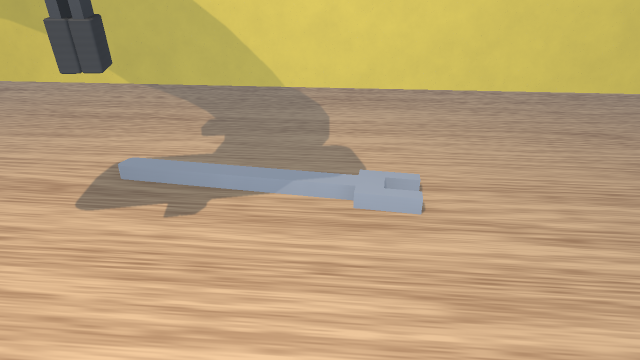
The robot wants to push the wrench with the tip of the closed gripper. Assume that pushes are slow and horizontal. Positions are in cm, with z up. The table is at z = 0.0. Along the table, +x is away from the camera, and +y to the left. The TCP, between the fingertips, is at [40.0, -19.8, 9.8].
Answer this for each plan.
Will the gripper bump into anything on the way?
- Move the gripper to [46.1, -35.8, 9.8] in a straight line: No
